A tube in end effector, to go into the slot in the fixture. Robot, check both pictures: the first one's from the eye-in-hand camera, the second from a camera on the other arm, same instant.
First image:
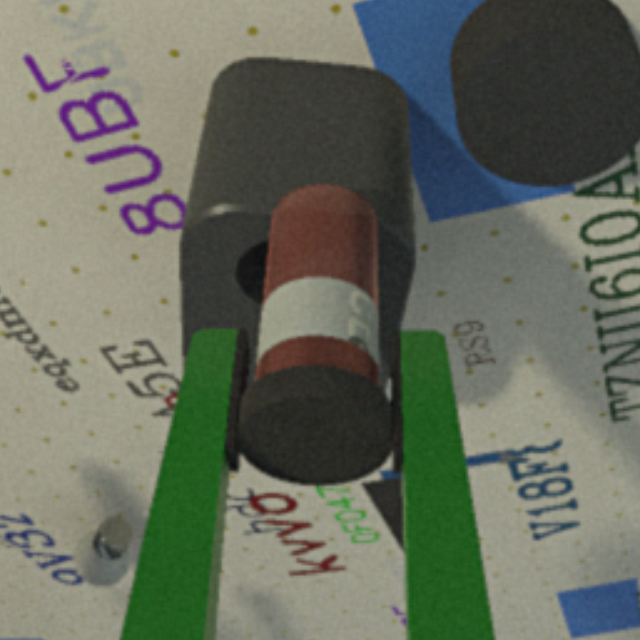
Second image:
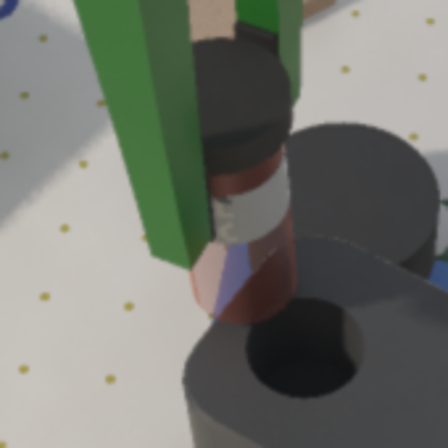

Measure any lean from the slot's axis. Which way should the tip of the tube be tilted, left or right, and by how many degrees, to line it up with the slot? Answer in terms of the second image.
Left, 2 degrees
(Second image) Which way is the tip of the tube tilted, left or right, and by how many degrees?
Right, 2 degrees
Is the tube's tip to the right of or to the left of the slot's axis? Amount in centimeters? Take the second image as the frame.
Left, 0.9 cm
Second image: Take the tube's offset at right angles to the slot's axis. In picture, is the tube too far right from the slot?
No
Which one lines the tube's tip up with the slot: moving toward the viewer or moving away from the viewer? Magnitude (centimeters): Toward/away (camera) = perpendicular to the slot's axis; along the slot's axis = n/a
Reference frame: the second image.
Toward, 1.2 cm
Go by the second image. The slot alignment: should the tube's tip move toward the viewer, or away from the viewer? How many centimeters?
Toward, 1.2 cm
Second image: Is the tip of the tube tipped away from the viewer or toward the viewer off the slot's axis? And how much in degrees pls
Toward, 1°
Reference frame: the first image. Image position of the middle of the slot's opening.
(289, 276)
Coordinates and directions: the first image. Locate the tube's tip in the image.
(324, 220)
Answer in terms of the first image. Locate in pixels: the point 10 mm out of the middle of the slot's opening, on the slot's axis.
(285, 321)
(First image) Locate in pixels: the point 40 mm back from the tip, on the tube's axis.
(315, 424)
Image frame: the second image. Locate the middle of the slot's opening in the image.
(305, 347)
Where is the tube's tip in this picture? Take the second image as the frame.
(244, 283)
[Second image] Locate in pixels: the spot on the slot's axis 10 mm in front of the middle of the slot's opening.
(304, 311)
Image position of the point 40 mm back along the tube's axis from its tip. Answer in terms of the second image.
(218, 109)
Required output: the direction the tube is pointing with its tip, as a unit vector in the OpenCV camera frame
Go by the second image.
[0.03, 0.52, 0.85]
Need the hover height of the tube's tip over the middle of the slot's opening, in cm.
0.0 cm
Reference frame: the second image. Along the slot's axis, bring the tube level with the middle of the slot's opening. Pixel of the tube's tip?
(245, 285)
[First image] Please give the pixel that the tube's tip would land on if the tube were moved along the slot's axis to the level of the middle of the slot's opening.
(324, 218)
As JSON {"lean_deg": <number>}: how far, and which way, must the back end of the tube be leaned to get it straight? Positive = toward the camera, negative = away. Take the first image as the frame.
{"lean_deg": -2}
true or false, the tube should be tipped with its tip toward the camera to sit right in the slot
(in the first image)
true
